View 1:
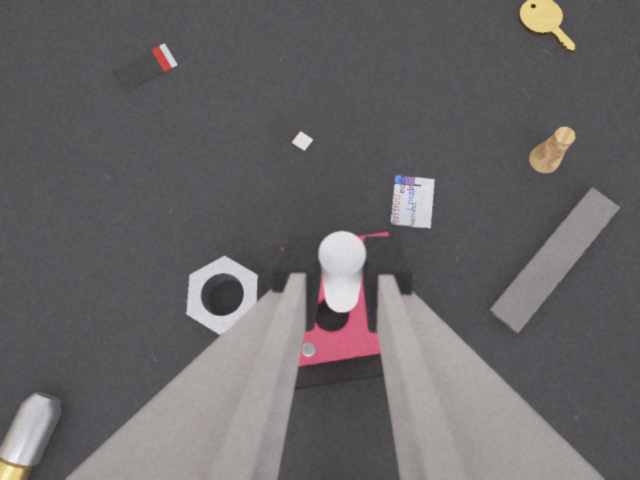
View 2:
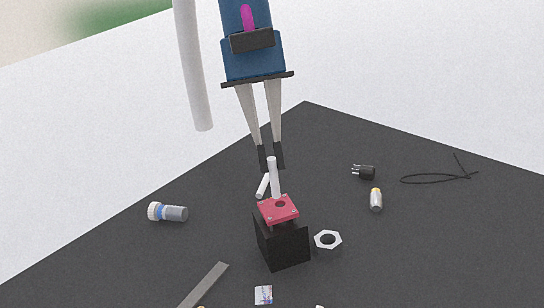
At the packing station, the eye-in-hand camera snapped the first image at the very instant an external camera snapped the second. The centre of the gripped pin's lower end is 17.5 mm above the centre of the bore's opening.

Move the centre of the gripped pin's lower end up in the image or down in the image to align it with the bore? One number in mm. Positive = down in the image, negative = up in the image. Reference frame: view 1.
4.2
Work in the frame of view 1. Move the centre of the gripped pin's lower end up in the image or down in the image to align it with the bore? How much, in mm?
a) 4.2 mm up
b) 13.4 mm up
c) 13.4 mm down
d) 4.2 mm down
d
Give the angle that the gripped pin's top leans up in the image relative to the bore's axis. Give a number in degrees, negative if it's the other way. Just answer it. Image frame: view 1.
0
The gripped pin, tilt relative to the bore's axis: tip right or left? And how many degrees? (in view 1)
0°
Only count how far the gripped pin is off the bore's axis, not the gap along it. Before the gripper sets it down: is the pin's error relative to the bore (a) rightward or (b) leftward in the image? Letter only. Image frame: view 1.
a
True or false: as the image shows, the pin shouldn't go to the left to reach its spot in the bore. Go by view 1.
False
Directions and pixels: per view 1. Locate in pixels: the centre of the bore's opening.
(331, 313)
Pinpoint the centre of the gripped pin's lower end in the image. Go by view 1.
(341, 295)
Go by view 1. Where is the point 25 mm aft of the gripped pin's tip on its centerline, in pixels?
(341, 283)
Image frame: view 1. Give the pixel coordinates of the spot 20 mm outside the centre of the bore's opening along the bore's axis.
(330, 305)
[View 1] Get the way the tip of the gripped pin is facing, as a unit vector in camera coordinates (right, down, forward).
[0.04, 0.28, 0.96]
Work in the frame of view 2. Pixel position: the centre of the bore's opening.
(280, 203)
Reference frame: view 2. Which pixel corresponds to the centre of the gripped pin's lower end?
(276, 196)
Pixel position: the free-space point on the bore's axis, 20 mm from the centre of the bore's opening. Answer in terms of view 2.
(278, 192)
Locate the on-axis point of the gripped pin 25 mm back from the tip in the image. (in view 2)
(274, 182)
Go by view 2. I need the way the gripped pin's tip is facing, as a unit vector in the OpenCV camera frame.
[0.11, 0.83, 0.54]
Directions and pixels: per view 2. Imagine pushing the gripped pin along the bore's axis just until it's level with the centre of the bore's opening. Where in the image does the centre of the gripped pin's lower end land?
(277, 205)
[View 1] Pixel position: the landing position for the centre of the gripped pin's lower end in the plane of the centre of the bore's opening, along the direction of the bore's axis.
(341, 303)
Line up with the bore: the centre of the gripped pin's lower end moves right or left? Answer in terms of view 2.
right
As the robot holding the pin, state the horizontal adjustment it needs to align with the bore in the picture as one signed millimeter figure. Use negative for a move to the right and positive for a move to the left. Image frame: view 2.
-3.8 mm
